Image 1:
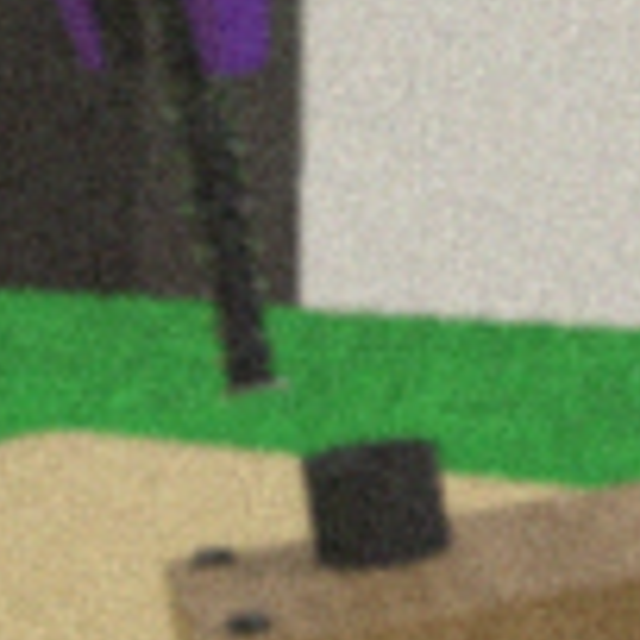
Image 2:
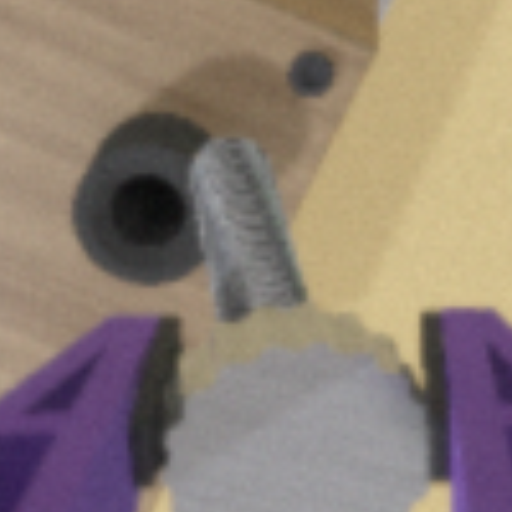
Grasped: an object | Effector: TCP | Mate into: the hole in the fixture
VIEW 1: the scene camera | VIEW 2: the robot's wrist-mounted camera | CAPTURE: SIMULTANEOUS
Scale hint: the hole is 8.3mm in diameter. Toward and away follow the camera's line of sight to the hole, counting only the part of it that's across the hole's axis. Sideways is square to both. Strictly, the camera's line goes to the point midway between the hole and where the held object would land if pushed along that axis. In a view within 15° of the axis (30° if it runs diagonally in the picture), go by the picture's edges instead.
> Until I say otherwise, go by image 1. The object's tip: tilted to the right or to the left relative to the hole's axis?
right
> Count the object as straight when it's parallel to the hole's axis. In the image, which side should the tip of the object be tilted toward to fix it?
Left
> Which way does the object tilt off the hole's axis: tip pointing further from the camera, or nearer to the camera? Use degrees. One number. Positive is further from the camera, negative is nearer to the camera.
-11
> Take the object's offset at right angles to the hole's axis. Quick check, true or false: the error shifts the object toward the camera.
False
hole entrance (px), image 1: (368, 453)
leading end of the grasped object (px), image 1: (253, 392)
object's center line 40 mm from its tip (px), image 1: (185, 36)
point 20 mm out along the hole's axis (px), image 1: (340, 277)
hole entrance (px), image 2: (145, 216)
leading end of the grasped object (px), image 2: (230, 171)
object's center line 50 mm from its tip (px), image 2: (295, 445)
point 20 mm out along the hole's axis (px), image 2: (116, 291)
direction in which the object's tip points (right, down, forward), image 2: [-0.19, -0.49, 0.85]
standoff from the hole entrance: 0.8 cm
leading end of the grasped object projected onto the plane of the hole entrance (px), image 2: (237, 147)
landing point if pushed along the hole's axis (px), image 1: (264, 459)
